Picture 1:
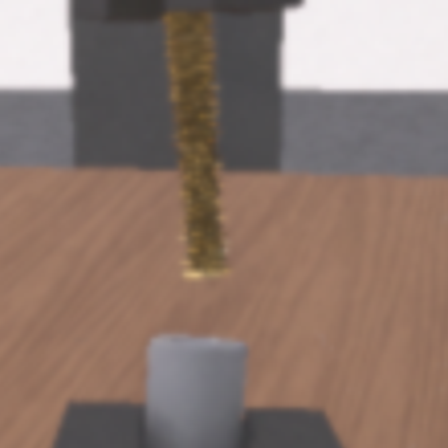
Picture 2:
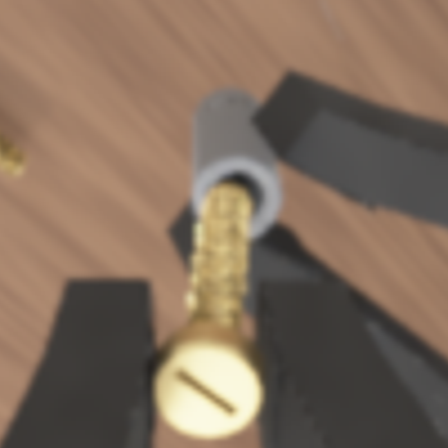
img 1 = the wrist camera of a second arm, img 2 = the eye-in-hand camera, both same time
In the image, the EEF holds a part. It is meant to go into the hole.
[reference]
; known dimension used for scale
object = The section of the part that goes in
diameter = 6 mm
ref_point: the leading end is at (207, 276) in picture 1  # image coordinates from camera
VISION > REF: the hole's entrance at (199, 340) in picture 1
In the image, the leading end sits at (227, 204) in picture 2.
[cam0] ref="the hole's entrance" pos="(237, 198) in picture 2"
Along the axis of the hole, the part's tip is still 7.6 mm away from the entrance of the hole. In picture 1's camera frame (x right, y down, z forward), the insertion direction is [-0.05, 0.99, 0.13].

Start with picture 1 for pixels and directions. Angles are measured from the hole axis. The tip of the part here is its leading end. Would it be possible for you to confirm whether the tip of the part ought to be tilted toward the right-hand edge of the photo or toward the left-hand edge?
It ought to be tilted toward the left-hand edge.

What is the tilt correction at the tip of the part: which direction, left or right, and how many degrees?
Left, 8.1°

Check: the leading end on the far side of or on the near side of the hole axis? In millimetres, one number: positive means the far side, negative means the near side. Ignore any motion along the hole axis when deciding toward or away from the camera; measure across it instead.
2.4

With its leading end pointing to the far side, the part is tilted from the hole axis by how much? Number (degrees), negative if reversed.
1.4

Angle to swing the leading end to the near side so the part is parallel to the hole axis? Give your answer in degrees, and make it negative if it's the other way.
1.4
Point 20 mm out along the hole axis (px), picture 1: (210, 170)
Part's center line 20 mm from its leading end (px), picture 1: (194, 106)
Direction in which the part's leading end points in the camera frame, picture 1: [0.09, 0.99, 0.14]
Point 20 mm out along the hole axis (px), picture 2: (243, 252)
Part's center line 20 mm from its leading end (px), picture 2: (218, 280)
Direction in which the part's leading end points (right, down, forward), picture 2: [0.16, -0.48, 0.86]
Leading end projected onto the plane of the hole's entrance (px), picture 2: (225, 185)
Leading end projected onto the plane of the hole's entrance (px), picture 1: (202, 339)
